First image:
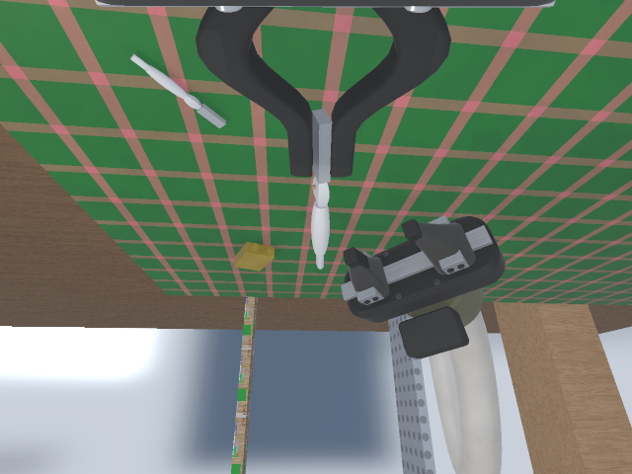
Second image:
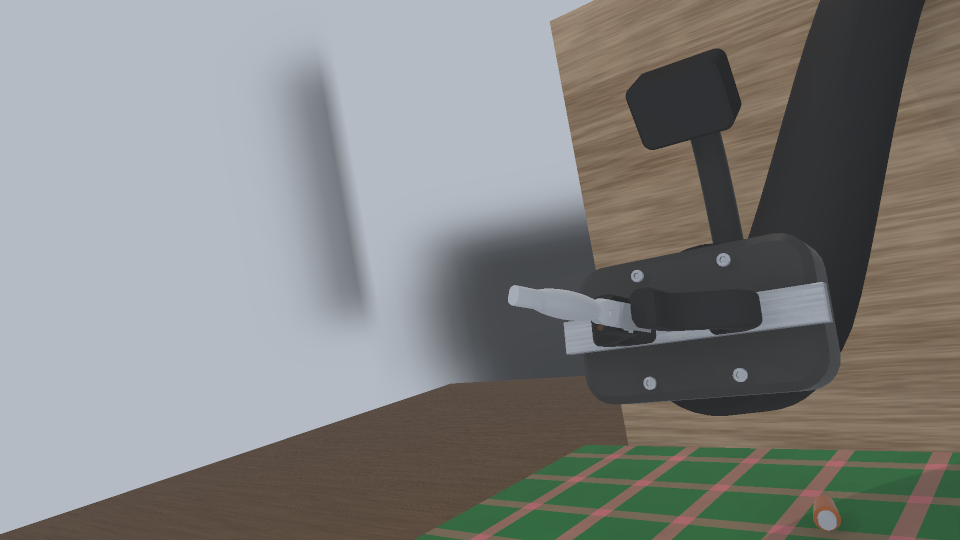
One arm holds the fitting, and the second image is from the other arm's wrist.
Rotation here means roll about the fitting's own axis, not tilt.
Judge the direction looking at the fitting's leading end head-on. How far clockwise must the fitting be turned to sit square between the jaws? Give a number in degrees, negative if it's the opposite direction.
-17

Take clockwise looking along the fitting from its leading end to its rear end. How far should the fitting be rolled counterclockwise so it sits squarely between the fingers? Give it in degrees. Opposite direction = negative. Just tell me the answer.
+17

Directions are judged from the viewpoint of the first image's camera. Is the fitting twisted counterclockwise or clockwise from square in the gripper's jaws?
Counterclockwise
